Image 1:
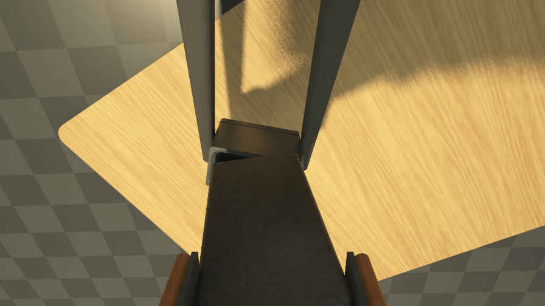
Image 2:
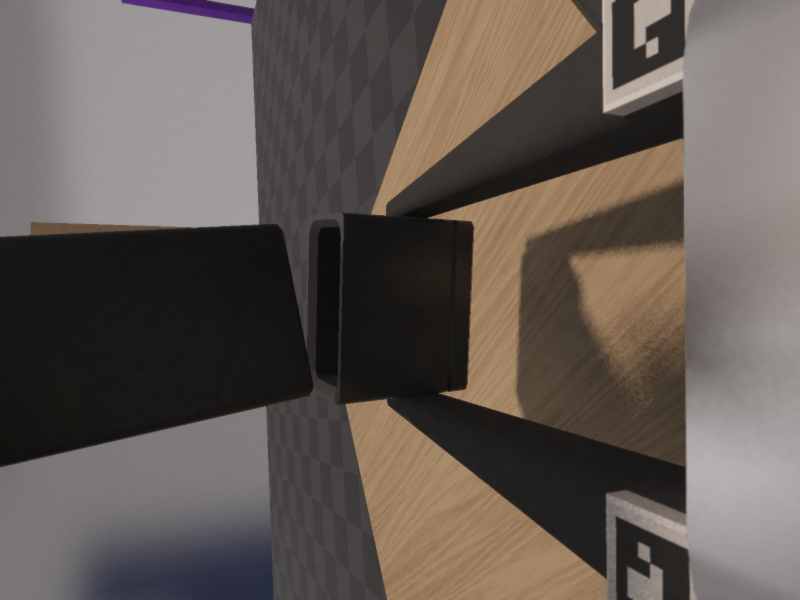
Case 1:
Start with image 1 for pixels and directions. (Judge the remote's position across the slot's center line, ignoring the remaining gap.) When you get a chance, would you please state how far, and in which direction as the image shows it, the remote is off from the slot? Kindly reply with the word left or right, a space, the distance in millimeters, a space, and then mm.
right 1.1 mm

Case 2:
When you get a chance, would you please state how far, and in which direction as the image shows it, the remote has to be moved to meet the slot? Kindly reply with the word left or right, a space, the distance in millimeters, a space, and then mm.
left 1.1 mm

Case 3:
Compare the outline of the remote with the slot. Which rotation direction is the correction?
Clockwise

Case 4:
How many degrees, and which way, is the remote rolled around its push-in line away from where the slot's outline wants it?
16° counterclockwise.

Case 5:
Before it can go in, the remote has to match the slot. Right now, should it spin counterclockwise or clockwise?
clockwise

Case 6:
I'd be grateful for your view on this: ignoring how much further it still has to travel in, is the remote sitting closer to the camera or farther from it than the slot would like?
closer

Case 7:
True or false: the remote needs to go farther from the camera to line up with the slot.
True

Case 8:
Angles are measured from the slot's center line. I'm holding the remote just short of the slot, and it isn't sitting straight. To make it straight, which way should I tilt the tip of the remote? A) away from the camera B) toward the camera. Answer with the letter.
B

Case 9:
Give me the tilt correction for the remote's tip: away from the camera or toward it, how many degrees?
Toward the camera, 4°

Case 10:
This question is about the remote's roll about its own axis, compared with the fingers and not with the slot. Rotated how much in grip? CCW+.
+6°

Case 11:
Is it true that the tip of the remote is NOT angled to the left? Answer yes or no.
no

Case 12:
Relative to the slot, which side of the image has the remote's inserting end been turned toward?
Left

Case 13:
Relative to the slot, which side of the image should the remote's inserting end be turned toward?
Right
